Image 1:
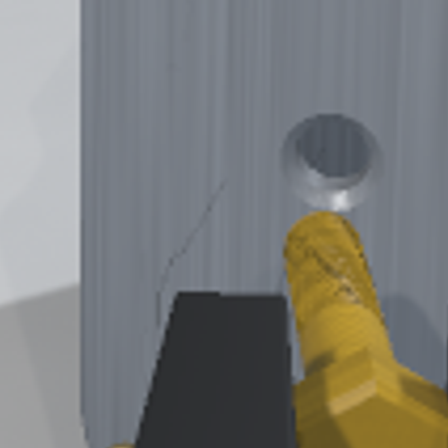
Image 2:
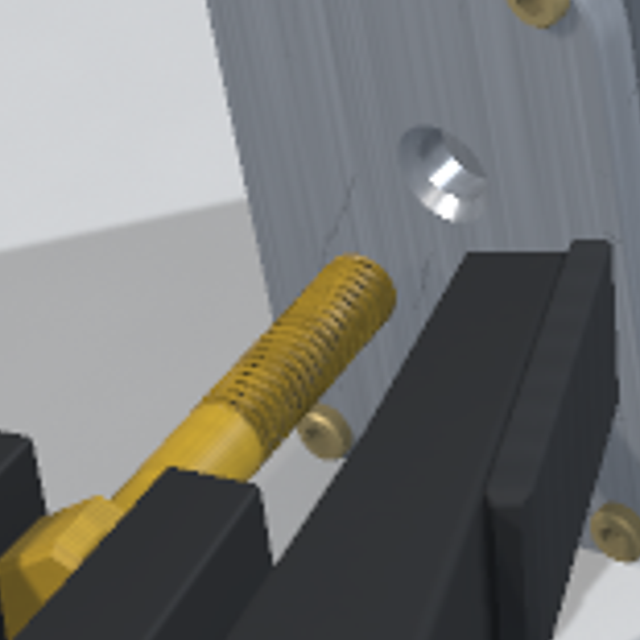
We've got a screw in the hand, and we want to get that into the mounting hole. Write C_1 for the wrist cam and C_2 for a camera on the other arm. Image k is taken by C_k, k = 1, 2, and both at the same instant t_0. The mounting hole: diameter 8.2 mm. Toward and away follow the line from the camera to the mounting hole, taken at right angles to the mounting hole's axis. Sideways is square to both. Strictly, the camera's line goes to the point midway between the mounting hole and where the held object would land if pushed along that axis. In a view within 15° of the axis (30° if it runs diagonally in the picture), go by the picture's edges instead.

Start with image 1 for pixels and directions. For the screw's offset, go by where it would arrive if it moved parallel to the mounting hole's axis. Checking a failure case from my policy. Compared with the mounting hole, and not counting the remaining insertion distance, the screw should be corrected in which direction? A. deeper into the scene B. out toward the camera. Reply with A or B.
B

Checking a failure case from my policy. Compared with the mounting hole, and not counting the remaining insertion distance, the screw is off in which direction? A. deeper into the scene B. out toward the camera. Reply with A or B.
A

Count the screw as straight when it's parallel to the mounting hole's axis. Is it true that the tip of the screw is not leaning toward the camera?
Yes

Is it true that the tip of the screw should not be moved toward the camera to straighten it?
No

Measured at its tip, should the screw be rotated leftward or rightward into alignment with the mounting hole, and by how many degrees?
Rightward, 8.8°

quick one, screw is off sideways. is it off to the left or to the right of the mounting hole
to the right

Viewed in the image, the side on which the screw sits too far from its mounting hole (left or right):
Right
